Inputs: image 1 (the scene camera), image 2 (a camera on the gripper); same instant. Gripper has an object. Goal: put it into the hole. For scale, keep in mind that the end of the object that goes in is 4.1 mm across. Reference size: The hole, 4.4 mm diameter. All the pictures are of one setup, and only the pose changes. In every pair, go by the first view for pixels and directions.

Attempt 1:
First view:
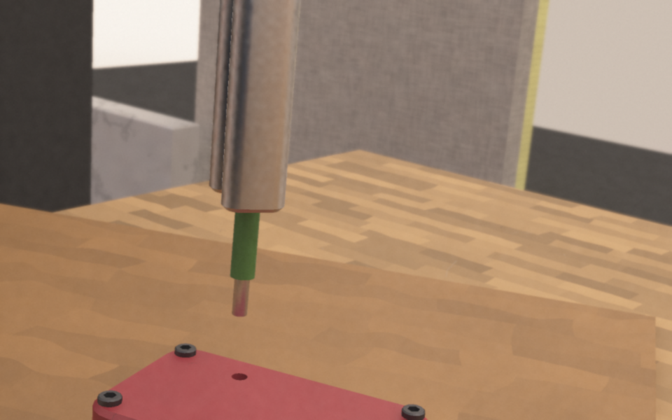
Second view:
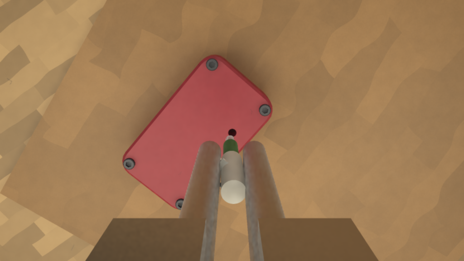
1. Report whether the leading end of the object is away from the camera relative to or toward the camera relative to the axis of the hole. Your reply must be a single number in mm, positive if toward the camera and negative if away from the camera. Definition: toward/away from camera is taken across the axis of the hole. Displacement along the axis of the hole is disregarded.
1
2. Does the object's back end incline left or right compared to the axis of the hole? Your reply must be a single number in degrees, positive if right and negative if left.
1
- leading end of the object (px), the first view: (239, 314)

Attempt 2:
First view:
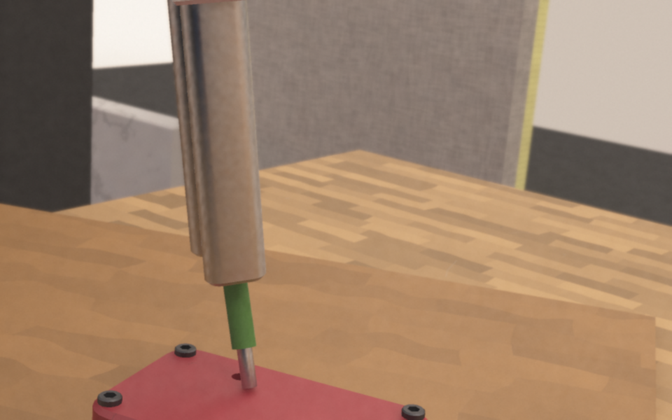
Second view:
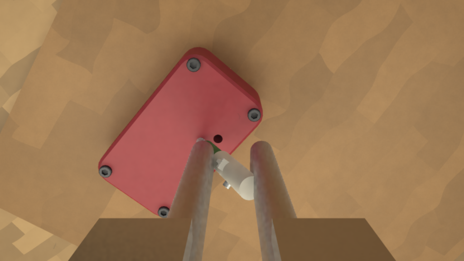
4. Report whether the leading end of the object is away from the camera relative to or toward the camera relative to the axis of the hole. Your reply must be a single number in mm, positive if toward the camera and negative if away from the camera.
8
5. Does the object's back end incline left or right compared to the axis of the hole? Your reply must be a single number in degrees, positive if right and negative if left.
-11
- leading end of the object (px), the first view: (249, 387)
